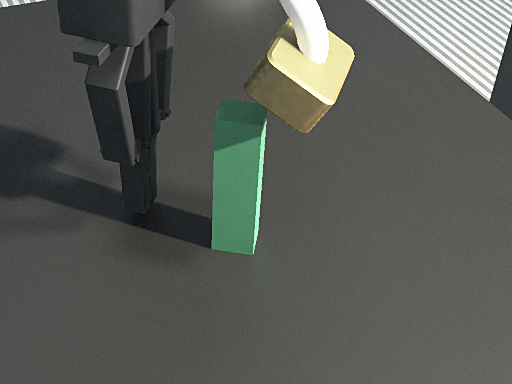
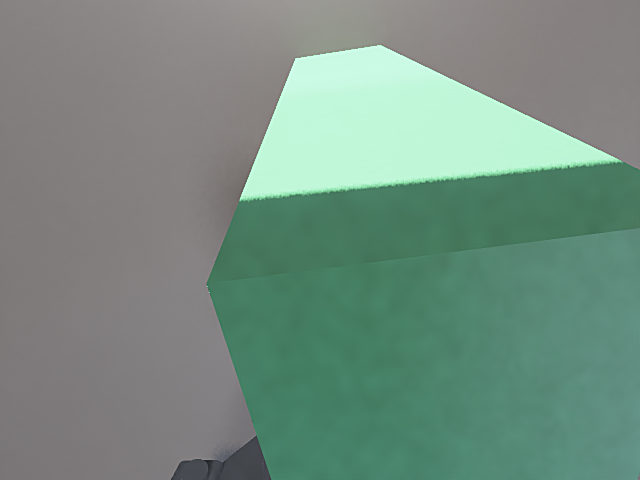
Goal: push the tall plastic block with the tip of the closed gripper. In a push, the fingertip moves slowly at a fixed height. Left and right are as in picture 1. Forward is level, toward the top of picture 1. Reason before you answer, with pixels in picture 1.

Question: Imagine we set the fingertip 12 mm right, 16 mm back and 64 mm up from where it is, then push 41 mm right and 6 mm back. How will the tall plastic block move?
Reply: Center of mass: (238, 180)
Path: (156, 127) to (238, 138)
The push is 69 mm up, and the edge of the base is 11 mm past the center of mass.
Tipping takes table friction over about 0.2, and most tables have more.
Answer: It starts to tip over.
